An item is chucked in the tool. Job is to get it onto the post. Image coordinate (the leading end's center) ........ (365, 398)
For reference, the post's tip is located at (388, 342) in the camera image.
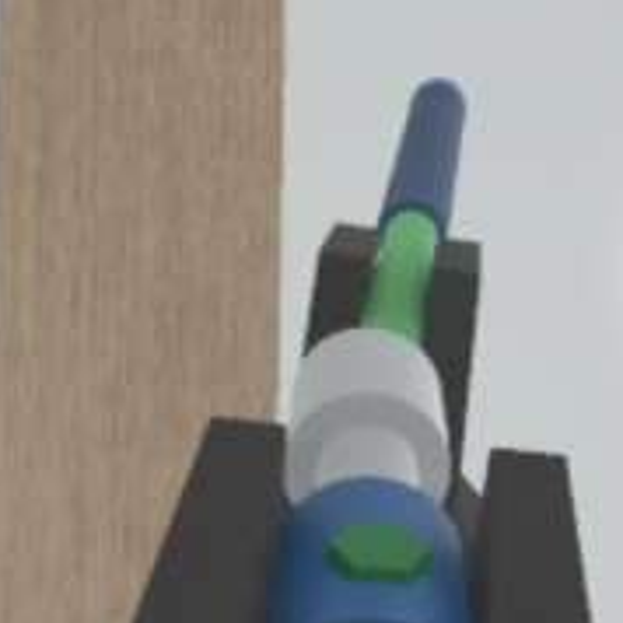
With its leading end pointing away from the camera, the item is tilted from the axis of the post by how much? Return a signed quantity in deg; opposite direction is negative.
5.3
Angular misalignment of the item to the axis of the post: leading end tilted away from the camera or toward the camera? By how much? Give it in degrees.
Away, 5.3 degrees
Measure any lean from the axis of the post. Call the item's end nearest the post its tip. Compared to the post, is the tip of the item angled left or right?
Left.
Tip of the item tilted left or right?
Left
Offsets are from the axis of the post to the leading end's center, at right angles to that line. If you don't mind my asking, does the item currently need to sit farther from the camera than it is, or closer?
farther
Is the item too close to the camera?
Yes.
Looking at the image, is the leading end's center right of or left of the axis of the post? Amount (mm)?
Left, 1.4 mm
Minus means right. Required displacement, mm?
-1.4 mm
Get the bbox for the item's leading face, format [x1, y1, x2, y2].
[291, 327, 440, 465]
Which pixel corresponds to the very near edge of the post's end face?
(395, 314)
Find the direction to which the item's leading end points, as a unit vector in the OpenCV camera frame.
[-0.01, -0.47, 0.88]
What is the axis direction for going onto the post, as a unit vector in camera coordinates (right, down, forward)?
[0.09, -0.53, 0.84]
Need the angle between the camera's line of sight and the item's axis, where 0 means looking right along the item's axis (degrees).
22.5 degrees
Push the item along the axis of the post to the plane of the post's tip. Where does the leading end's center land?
(382, 324)
